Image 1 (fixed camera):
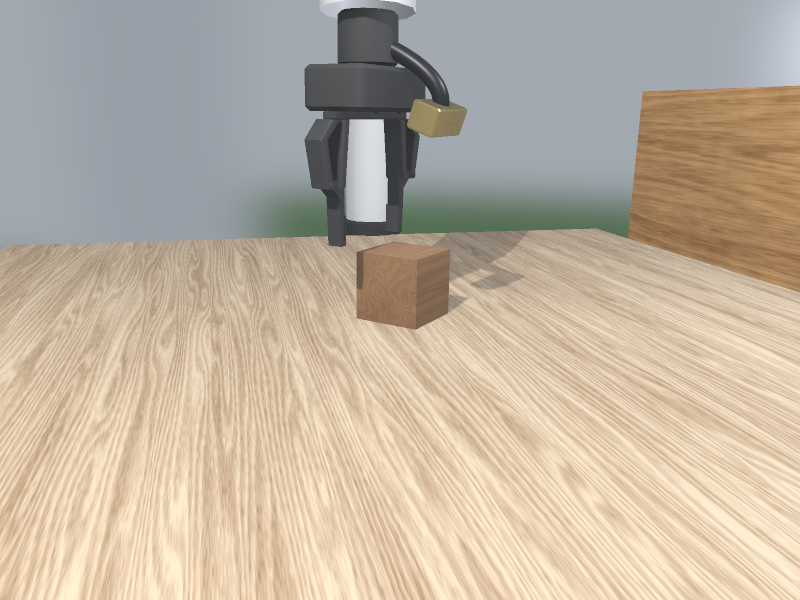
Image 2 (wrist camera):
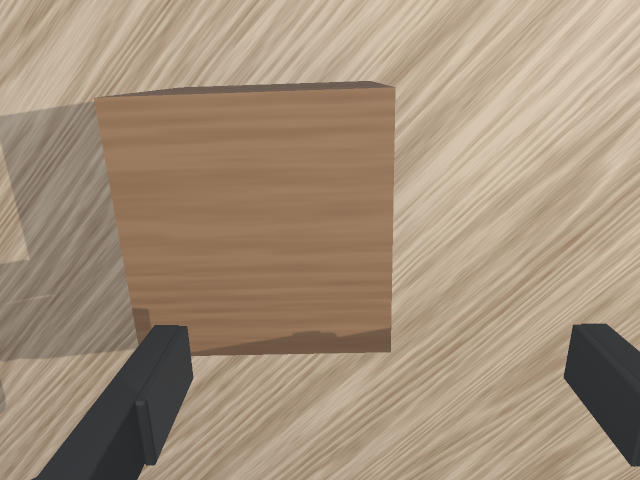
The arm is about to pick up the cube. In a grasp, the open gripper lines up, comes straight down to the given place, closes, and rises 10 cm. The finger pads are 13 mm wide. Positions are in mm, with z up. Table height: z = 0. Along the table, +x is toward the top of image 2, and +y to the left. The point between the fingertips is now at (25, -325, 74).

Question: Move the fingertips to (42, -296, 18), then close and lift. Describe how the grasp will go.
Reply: It's held firmly, and lifts cleanly.

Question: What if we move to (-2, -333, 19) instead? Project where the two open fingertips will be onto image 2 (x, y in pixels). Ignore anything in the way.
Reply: (262, 333) and (498, 332)
